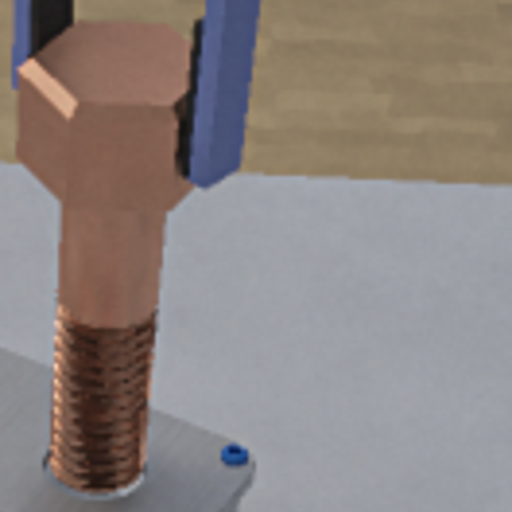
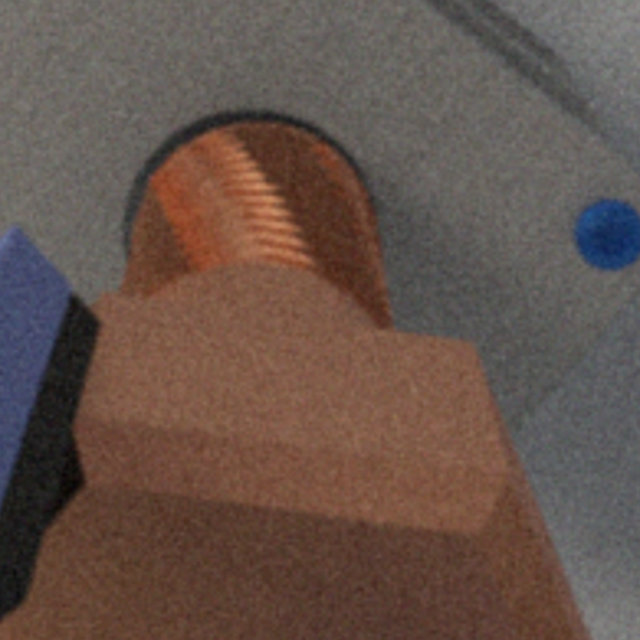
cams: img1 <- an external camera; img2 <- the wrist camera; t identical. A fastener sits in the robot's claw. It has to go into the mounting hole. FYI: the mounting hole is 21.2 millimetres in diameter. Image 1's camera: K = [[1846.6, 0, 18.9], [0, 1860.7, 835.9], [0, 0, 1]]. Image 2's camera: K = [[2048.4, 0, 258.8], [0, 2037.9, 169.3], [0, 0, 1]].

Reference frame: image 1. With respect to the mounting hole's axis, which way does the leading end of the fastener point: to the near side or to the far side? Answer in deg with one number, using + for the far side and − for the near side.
0

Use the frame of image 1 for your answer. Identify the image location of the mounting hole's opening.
[94, 466]

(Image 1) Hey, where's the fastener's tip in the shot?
[96, 465]

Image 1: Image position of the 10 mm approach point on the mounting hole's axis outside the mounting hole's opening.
[96, 427]

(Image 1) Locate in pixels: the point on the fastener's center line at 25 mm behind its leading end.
[103, 364]

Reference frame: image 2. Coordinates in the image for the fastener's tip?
[257, 233]

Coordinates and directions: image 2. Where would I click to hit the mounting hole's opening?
[250, 233]

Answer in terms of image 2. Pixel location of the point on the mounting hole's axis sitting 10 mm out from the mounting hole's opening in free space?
[249, 269]

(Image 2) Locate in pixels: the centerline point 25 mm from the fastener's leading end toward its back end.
[253, 330]

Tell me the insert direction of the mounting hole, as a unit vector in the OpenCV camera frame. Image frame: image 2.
[0.00, -0.25, 0.97]

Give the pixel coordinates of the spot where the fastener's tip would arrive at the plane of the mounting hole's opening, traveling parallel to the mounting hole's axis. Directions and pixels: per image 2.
[257, 232]

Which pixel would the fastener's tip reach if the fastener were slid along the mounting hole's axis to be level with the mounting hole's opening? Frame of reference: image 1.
[96, 466]
